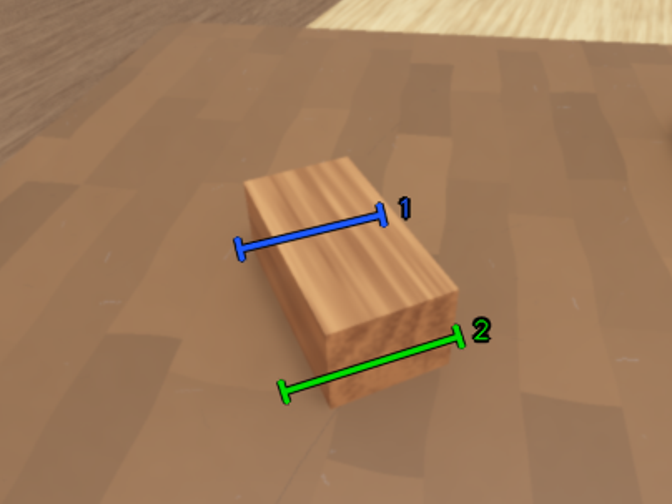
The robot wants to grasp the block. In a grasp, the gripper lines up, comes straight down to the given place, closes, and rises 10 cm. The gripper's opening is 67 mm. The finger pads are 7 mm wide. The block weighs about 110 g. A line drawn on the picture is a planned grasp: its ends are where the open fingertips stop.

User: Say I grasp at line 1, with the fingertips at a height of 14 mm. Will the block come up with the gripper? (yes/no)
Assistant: yes
